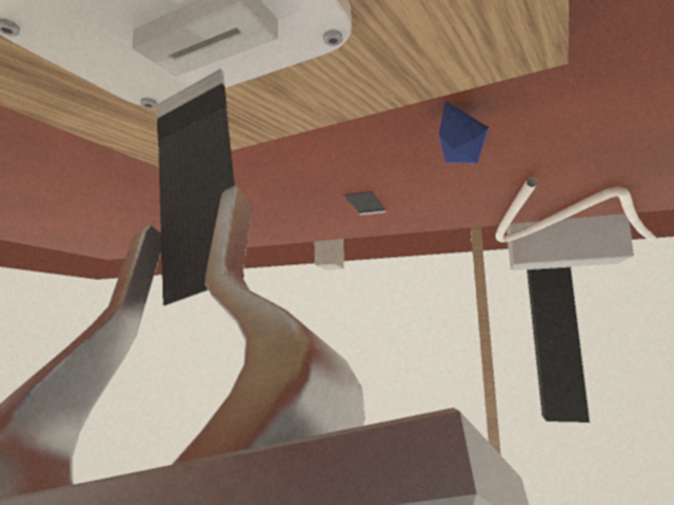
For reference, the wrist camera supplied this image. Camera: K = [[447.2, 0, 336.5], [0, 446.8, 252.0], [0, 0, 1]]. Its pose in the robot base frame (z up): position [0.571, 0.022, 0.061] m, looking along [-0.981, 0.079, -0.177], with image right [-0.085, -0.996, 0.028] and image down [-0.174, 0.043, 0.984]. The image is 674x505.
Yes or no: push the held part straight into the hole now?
No. Tilt the held part's back end 4° left and 15° away from the camera, pivoting on its tip. Twist it 3° counterclockwise, as seen from its back end. Move the held part 2.8 mm right and 4.9 mm toward the camera. Then push it straight in.
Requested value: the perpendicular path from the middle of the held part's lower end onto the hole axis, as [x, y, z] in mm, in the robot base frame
[3.4, -4.5, 0.0]
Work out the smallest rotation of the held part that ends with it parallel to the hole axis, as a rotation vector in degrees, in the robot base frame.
[-10, -12, 0]
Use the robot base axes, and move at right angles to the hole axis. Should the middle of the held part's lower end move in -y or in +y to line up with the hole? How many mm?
4.5 mm -y
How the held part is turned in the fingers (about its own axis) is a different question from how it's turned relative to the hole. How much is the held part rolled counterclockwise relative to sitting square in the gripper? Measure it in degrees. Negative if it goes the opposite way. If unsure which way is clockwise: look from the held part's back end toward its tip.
-1
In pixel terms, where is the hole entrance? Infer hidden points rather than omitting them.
(204, 45)
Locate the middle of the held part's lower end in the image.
(189, 88)
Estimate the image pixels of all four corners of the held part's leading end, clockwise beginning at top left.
(156, 104), (220, 68), (223, 71), (159, 106)
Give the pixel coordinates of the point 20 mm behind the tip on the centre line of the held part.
(193, 164)
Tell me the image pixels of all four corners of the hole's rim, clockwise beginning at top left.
(169, 56), (236, 28), (241, 33), (175, 60)
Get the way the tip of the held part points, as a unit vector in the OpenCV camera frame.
[-0.18, -0.91, 0.38]
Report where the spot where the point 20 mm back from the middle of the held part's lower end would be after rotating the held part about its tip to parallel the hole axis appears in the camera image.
(186, 175)
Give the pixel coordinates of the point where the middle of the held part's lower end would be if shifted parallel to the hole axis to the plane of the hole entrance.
(190, 56)
